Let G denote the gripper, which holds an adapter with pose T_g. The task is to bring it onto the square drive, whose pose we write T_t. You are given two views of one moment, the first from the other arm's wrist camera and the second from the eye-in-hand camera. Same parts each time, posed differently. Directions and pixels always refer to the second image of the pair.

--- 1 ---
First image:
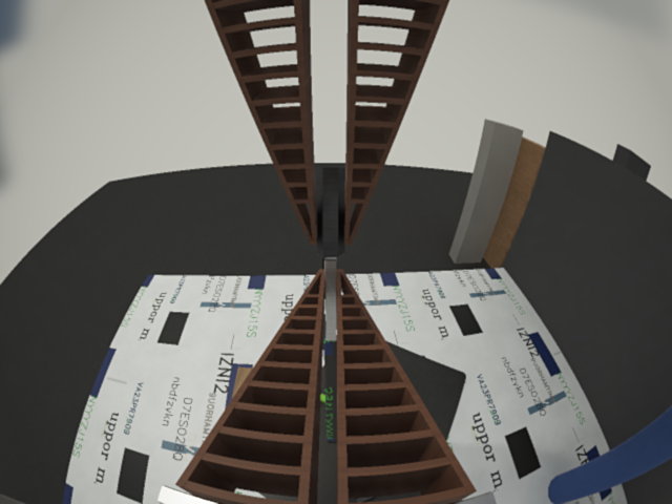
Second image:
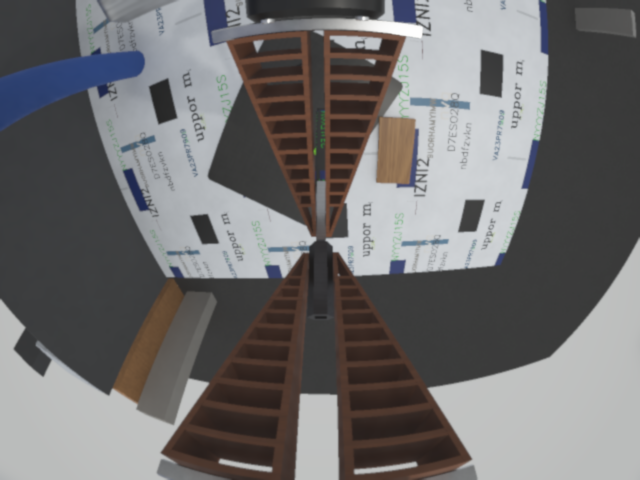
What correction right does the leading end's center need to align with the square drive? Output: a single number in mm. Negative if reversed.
0.0

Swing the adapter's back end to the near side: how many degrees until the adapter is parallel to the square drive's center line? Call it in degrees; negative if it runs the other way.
0.0

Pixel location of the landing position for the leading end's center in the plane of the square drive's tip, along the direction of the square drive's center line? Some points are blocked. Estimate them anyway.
[320, 242]

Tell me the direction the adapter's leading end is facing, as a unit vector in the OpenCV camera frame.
[0.01, -0.86, 0.52]

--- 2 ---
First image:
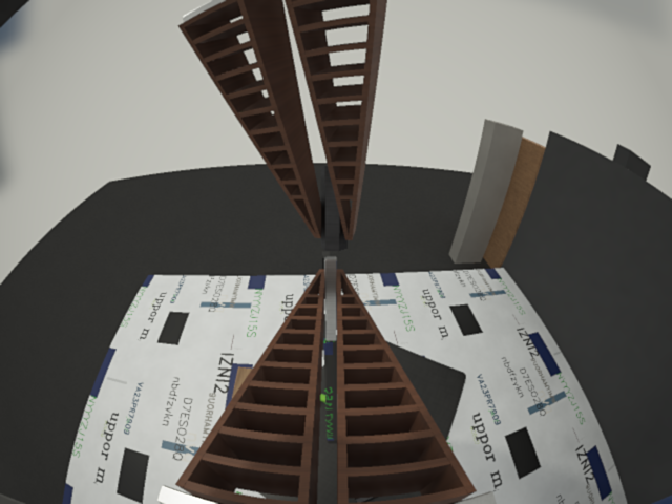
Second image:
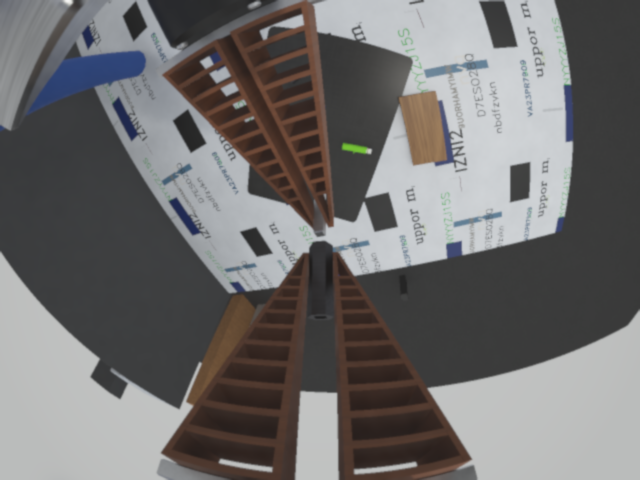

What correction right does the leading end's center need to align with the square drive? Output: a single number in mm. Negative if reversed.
-0.7

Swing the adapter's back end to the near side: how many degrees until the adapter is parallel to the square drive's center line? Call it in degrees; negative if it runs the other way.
0.0

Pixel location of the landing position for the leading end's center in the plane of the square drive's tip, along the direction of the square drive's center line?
[320, 241]

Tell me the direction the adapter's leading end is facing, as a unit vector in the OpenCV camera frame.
[0.01, -0.86, 0.52]
